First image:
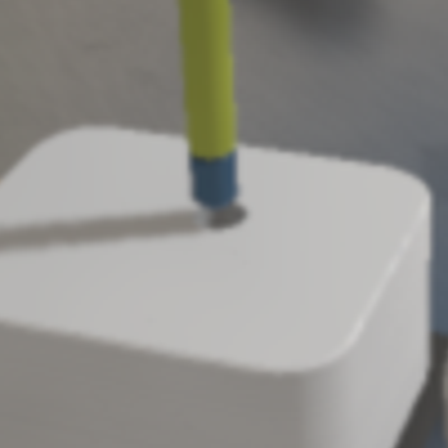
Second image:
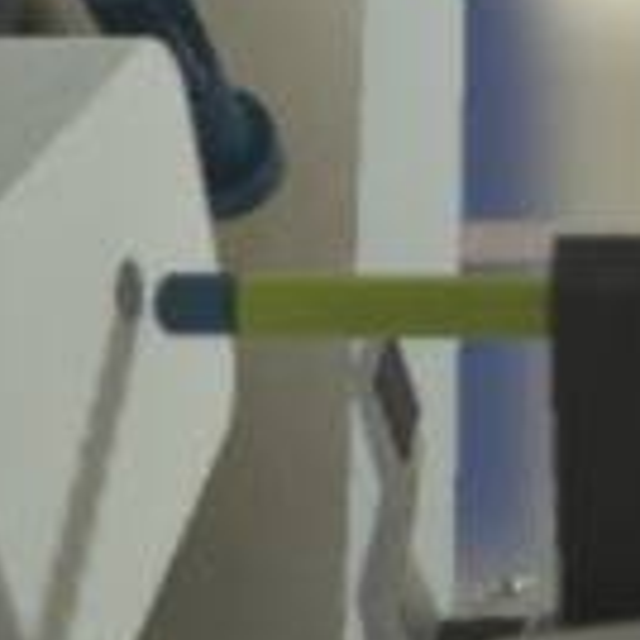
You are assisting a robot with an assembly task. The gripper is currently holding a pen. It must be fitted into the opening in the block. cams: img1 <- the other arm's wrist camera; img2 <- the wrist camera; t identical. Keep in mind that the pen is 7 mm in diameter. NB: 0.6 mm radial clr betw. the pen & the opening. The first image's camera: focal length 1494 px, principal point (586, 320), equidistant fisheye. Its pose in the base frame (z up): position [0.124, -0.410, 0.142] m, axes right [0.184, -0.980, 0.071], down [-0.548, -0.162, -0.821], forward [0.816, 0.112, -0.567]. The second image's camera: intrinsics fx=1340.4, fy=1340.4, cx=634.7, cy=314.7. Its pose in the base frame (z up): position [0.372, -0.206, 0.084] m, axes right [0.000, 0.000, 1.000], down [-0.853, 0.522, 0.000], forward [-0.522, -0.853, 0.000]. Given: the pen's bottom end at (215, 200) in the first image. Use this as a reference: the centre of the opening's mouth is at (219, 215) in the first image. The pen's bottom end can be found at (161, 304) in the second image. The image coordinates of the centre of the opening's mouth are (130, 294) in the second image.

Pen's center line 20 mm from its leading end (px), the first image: (207, 76)
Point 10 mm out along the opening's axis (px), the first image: (216, 155)
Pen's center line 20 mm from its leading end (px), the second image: (345, 305)
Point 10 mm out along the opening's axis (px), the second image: (222, 294)
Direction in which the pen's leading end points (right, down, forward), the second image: [-1.00, -0.01, -0.01]
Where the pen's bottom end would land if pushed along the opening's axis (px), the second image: (132, 304)
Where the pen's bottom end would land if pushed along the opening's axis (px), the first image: (216, 219)
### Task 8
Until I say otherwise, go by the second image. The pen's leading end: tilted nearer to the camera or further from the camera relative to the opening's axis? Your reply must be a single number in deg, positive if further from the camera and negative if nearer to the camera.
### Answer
-0.4
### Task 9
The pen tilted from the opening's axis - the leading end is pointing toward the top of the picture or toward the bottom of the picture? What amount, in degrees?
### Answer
Up, 0.5°
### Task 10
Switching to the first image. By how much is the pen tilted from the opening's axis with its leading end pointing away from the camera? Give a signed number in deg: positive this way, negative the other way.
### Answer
0.6
